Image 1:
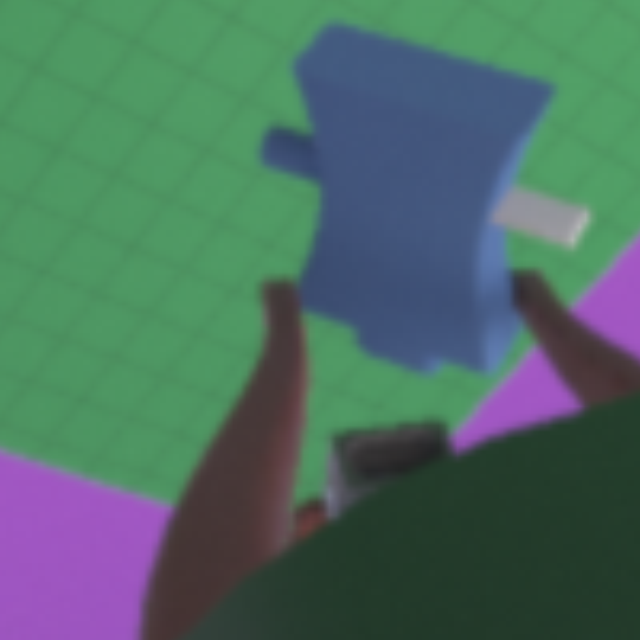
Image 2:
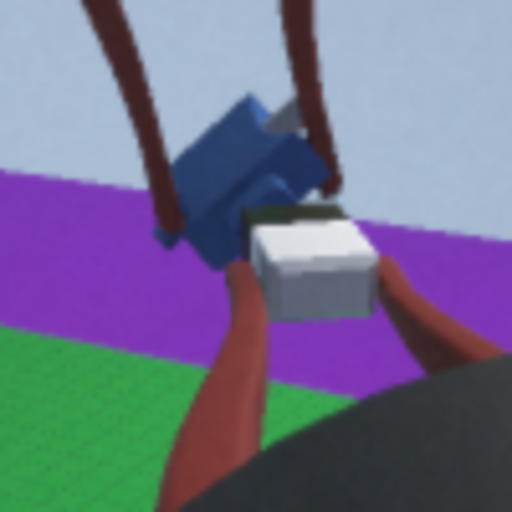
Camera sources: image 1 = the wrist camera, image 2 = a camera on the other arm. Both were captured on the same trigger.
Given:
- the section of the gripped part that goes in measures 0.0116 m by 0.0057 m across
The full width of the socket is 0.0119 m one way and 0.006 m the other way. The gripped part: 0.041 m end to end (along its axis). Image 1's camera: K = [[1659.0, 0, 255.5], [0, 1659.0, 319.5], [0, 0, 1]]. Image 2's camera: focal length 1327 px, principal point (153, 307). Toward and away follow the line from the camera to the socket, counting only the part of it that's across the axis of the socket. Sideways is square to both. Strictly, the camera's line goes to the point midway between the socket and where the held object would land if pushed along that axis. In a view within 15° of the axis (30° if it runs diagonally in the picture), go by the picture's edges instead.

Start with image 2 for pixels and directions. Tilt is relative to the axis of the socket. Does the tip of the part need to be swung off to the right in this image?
No.
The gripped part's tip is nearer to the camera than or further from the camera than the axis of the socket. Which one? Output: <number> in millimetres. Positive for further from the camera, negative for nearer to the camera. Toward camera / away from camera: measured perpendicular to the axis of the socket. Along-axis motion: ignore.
2
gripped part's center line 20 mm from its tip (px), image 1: (411, 226)
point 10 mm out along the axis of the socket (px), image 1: (404, 403)
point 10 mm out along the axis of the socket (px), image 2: (276, 212)
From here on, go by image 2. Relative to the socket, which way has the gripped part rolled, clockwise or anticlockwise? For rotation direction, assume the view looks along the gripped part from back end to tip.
clockwise
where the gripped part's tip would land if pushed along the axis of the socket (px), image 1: (387, 438)
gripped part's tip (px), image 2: (264, 213)
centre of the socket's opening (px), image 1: (396, 453)
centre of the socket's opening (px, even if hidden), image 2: (289, 233)
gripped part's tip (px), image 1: (401, 350)
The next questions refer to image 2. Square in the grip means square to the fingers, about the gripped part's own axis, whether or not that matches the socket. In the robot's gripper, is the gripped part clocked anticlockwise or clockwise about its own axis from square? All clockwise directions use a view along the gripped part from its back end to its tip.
clockwise
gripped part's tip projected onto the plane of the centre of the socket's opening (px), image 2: (285, 249)
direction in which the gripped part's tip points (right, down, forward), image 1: [0.01, 0.73, 0.69]
